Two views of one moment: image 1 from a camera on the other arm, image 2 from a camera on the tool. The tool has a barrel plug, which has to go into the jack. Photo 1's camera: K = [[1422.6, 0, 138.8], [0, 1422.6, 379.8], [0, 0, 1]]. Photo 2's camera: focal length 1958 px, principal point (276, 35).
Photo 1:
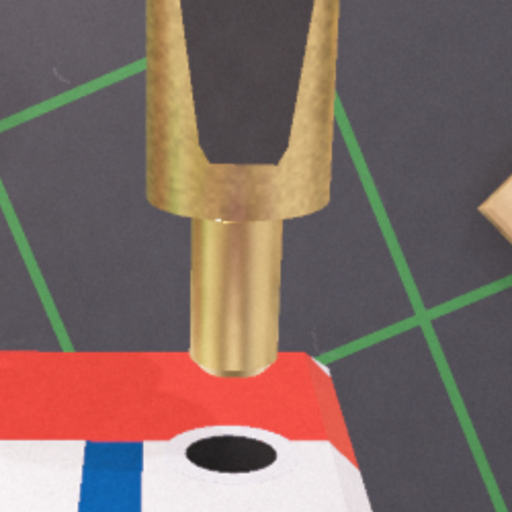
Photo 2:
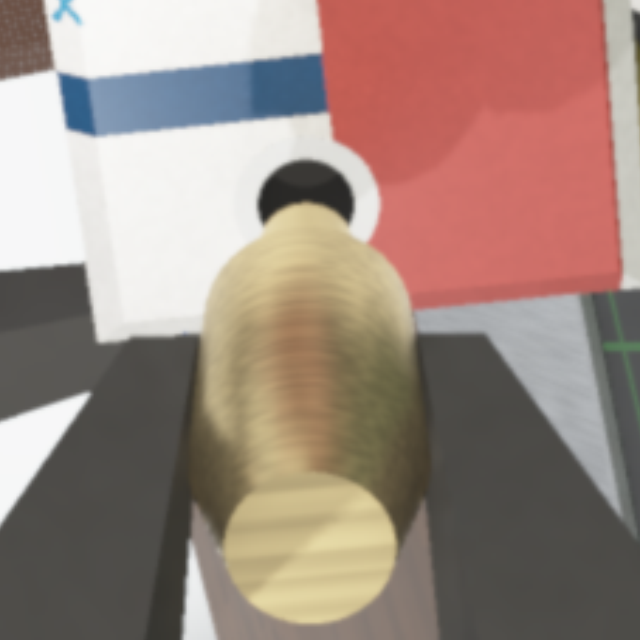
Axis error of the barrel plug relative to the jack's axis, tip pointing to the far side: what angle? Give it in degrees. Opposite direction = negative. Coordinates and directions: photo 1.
0
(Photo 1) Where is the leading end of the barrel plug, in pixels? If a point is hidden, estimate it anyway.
(233, 366)
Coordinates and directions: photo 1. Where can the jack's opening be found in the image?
(231, 454)
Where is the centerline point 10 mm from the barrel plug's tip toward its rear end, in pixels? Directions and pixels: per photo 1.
(237, 212)
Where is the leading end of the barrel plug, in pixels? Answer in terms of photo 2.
(306, 243)
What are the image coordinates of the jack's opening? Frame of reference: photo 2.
(306, 204)
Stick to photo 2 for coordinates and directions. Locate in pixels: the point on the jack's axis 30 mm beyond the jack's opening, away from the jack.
(308, 442)
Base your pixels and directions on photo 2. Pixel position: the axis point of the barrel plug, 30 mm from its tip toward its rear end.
(309, 510)
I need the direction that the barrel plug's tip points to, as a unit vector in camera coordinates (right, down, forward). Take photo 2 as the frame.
[0.01, -0.28, 0.96]
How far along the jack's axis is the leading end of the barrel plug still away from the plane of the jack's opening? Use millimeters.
6.1 mm
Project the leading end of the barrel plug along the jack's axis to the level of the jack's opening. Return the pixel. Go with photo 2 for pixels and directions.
(306, 204)
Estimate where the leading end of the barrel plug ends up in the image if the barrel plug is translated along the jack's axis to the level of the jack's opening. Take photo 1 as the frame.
(231, 454)
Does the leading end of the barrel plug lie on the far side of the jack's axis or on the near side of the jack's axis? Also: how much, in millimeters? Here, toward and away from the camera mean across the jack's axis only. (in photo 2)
0.0 mm
